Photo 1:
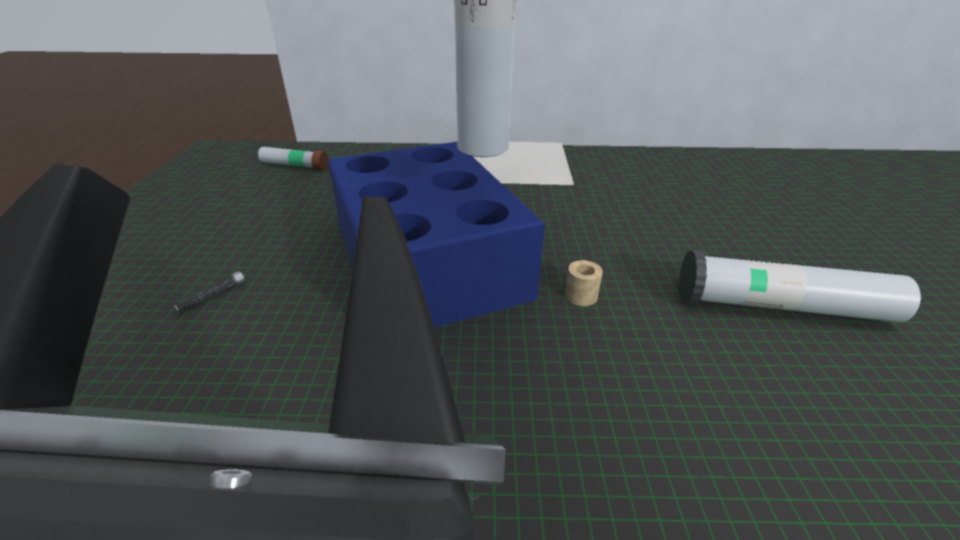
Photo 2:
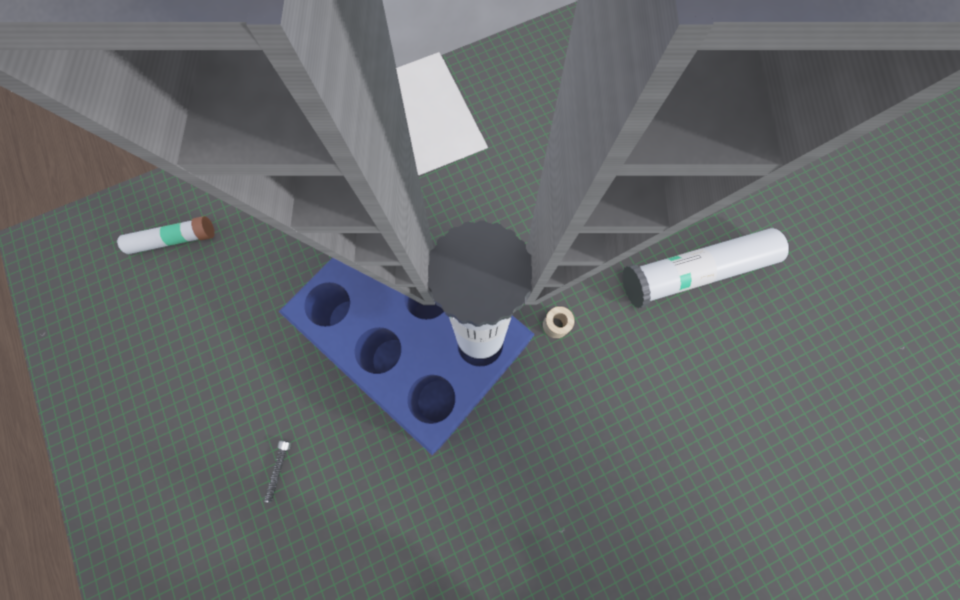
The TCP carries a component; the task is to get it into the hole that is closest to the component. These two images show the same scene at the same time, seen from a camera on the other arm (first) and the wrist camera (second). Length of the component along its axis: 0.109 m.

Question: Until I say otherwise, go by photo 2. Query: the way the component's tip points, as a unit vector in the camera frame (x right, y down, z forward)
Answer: [0.00, 0.24, 0.97]

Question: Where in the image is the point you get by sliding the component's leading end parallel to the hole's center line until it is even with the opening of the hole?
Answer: (480, 344)

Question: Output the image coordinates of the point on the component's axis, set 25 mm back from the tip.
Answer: (480, 325)

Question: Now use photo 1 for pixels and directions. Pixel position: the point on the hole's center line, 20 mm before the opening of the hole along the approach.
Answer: (483, 176)

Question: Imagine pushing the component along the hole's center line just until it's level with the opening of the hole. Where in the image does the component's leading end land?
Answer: (482, 212)

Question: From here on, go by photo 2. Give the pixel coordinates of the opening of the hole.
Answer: (480, 343)

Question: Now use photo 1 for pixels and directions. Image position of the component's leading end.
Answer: (483, 148)

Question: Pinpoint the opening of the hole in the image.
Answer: (482, 211)

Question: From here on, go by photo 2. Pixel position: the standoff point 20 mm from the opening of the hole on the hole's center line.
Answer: (480, 337)

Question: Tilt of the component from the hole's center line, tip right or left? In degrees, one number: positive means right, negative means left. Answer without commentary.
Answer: 0

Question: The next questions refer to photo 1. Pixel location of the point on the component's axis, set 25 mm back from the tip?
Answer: (483, 94)

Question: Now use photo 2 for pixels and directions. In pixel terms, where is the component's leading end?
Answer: (480, 334)

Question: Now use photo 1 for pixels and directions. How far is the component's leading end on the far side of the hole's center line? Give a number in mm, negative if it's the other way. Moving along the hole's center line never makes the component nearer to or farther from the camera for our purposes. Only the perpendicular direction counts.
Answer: -1
